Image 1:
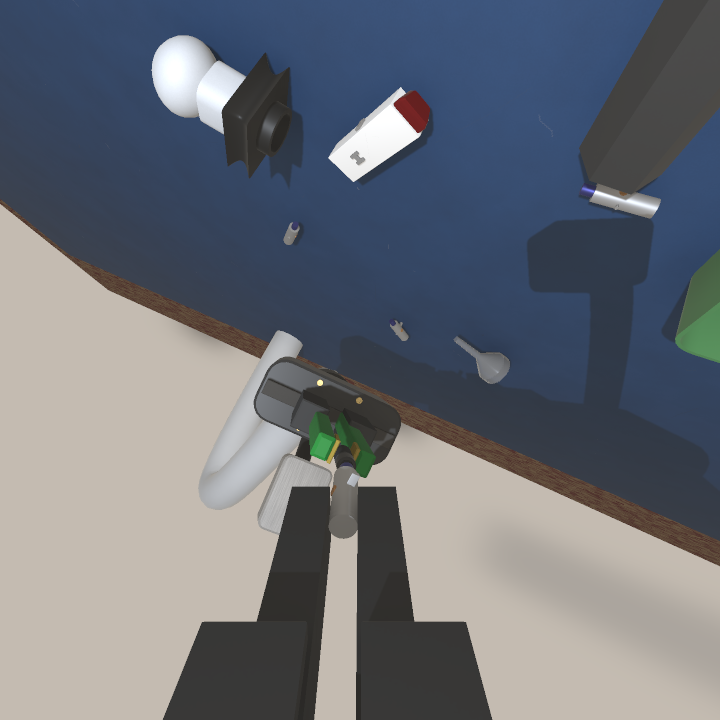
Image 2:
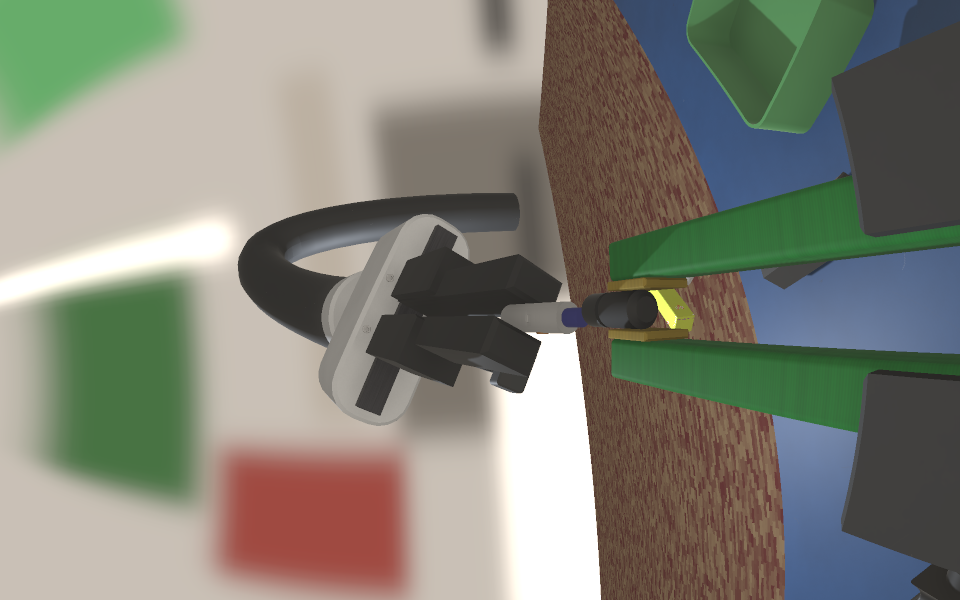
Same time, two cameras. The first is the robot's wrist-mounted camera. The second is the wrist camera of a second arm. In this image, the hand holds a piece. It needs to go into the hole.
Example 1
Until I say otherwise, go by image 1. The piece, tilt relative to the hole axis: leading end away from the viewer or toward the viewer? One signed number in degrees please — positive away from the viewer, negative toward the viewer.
-12
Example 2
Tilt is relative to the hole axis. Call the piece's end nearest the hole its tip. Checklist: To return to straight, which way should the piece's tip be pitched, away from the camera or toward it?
The tip should be pitched 12° away from the camera.
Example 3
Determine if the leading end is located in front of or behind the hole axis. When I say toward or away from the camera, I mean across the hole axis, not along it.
In front
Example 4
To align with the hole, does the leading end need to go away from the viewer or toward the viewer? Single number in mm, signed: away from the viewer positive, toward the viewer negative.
2.9
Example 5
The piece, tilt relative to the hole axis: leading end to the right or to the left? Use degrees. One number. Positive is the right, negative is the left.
11
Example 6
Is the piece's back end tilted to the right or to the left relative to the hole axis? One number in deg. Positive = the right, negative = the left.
-11
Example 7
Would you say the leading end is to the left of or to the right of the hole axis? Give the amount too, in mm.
0.2 mm left
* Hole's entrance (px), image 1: [346, 466]
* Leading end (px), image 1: [346, 468]
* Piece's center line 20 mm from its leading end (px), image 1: [344, 495]
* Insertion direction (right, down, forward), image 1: [-0.13, -0.05, 0.99]
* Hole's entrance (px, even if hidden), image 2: [595, 310]
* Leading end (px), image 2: [583, 317]
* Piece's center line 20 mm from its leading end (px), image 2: [542, 317]
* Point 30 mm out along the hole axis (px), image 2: [551, 310]
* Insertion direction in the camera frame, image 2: [0.24, -0.03, -0.97]
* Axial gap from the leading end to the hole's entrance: 10.9 mm
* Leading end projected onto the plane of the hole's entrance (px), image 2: [601, 317]
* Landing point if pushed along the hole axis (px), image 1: [344, 461]
